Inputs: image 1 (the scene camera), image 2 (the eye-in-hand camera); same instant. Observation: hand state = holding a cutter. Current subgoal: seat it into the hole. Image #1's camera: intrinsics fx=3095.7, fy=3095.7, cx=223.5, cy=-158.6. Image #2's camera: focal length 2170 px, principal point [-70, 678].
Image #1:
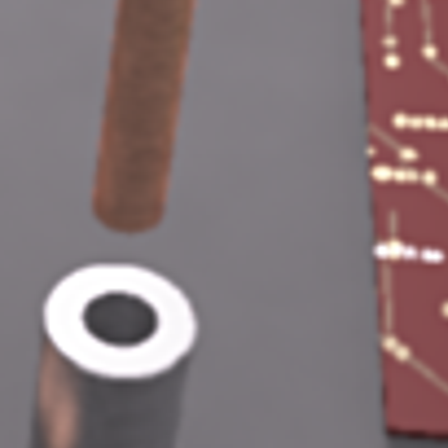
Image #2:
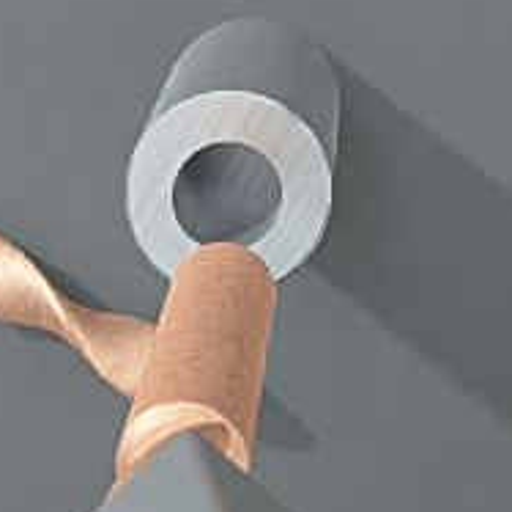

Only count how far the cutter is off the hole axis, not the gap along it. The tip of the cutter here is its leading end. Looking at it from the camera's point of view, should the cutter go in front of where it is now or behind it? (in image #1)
behind

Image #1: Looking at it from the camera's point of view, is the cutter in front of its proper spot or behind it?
front

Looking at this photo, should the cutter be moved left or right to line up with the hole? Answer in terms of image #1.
It should be moved right.

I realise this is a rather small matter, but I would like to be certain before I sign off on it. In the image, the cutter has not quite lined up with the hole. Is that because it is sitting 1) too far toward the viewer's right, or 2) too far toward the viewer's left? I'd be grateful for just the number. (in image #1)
2

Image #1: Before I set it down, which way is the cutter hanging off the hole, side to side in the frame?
Left
